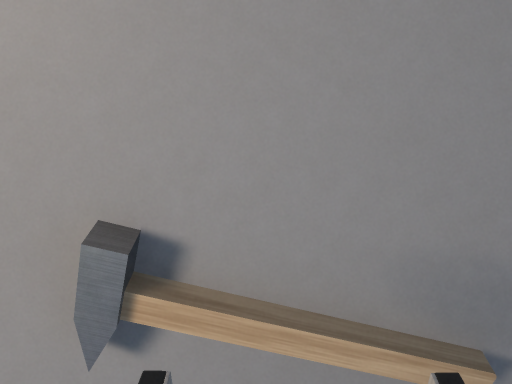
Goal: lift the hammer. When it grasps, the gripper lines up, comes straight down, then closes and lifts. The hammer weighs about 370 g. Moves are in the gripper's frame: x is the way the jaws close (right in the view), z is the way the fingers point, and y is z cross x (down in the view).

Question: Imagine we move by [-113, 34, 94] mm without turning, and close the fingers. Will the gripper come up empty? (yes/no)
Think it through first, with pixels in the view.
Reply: Open fingertips: [10, 277] and [149, 277]
Their height above the table: 13 mm
Way in: clear.
The fingers overlap it by 11 mm from their tips.
Width at the pads: 25 mm
Once gripped, the pads press on it about 10° from head-on.
Weight: about 370 g
Center of mass: [136, 296], 21 mm horizontally from the middle of where it's gripped
The pads can hold that.
Answer: no
